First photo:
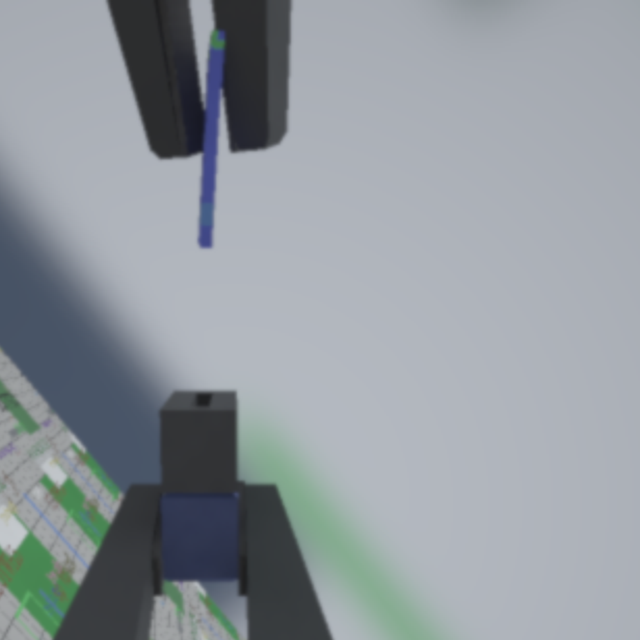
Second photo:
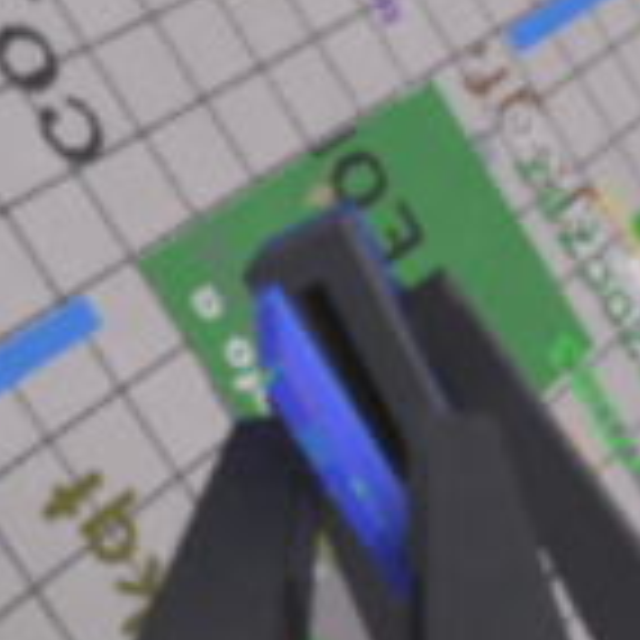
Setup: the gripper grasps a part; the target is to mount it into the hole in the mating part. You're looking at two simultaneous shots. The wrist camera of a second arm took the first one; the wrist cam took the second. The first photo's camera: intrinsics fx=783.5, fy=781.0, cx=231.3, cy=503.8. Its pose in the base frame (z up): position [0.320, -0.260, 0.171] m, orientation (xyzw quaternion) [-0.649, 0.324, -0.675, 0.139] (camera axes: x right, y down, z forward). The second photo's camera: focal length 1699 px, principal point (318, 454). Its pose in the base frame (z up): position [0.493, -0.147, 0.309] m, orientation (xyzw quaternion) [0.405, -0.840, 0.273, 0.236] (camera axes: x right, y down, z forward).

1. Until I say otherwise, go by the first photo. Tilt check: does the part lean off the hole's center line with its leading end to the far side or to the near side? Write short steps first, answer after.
If it were straight, the part would be seen about 95° from end-on
It's seen about 88° from end-on
Its rear end leans 95 - 88 = 7° to the near side, so its leading end points to the far side
So: Far side
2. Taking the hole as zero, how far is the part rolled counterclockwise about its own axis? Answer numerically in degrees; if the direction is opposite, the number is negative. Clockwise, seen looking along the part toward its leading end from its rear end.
3
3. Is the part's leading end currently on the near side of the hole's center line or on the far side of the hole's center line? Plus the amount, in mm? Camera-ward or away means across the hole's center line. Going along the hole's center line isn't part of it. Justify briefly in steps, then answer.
The first photo: leading end at (204, 246), hole at (202, 398)
The second photo: leading end at (327, 390), hole at (360, 383)
Let g be the gap along the axis, d the offset away from the first photo's camera, and s the offset to the right in the first photo
s ≈ 0.6 mm
In the first photo it looks 27.5 mm out along the axis: 0.99 g + 0.1 d = 27.5
In the second photo it looks 1.1 mm out along the axis: 0.21 g - 0.77 d - 0.6 s = 1.1
Solving: g = 27.2 mm, d = 5.5 mm
So: 5.5 mm to the far side
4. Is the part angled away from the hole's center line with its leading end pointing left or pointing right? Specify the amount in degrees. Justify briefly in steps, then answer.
Leading end at (204, 246)
30 mm back along its center line: (214, 59)
If it were straight, that would be at (202, 64)
The difference has a component of 11.2 px right
At about 5.87 px/mm, that's 11.2 / 5.87 = 1.9 mm
Its rear end leans asin(1.9 / 30) = 4° that way, so its leading end points left
So: 4 deg left
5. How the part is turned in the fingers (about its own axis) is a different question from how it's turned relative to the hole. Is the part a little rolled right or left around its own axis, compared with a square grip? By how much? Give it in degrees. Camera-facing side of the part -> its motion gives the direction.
29 deg right
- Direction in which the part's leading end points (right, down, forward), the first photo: [-0.07, 0.94, 0.34]
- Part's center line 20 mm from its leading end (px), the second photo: (340, 453)
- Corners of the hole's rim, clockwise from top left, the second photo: (296, 292), (322, 279), (422, 473), (397, 485)
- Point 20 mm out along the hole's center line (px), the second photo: (353, 424)
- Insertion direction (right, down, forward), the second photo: [0.06, -0.25, 0.97]
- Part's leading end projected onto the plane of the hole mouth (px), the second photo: (340, 339)
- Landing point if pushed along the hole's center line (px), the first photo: (205, 395)
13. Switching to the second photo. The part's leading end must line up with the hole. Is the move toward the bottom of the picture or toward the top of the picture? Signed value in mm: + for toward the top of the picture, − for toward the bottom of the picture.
-5.2
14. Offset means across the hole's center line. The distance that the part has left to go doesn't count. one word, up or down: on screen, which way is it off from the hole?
up
